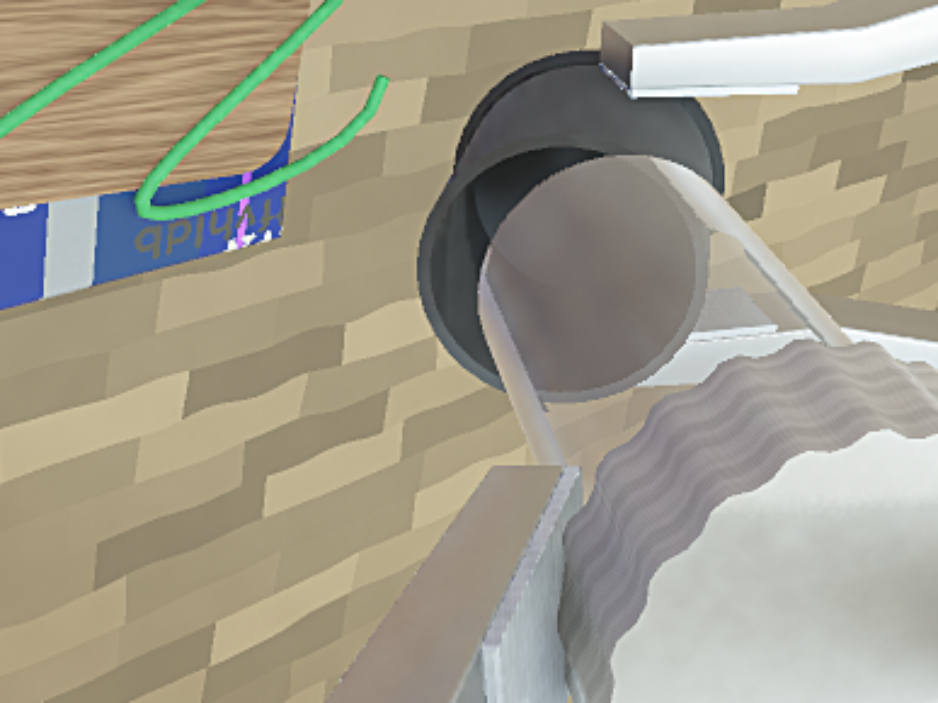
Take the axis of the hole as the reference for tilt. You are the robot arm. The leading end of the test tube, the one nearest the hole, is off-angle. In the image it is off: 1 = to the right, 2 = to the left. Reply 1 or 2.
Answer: 2
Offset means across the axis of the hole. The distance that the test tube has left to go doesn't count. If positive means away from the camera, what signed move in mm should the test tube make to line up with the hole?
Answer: +6 mm
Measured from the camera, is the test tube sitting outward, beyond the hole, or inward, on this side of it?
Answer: Inward
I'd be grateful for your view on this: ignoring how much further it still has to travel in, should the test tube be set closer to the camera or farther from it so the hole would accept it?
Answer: farther
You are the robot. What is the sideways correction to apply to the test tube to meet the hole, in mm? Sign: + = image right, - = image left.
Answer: -5 mm
